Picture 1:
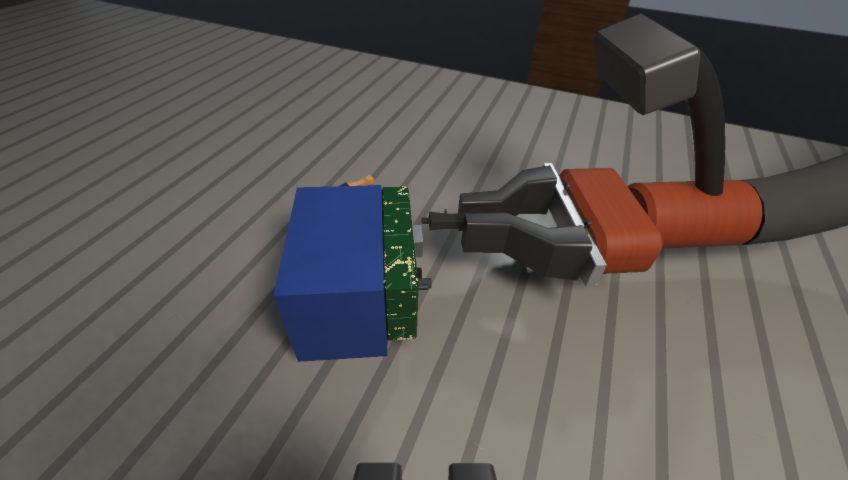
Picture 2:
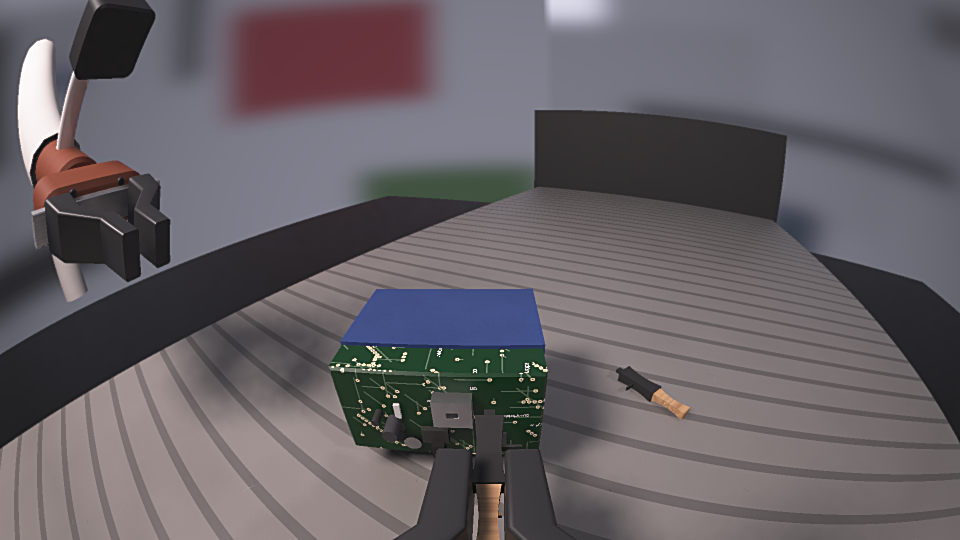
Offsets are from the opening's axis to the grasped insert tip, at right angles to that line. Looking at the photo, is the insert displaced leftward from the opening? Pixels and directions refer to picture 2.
No
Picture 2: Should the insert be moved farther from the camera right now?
Yes
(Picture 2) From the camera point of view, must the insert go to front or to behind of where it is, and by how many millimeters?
To behind, 5.0 mm
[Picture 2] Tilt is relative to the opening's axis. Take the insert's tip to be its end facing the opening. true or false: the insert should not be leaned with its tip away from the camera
false
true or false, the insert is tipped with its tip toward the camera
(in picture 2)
true
